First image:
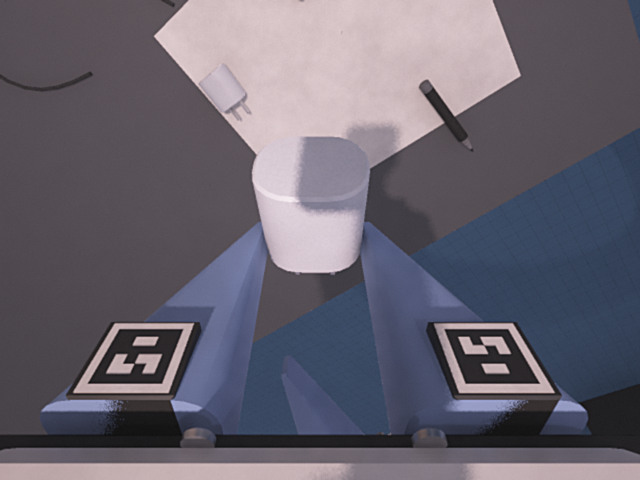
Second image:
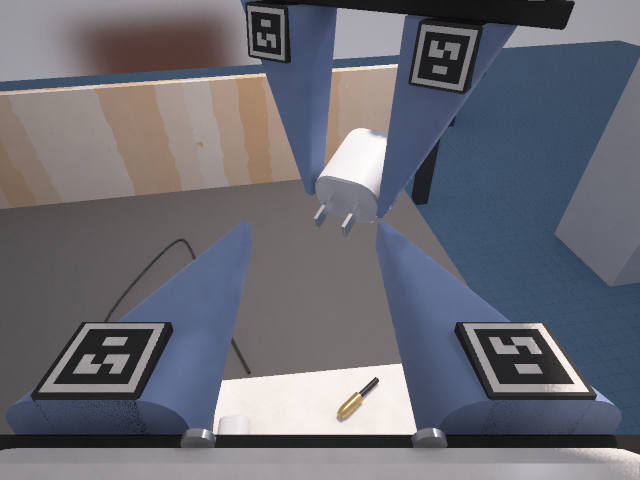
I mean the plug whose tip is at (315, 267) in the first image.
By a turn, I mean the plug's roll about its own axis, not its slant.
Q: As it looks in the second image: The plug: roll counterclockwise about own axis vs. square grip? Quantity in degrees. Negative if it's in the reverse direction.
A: 1
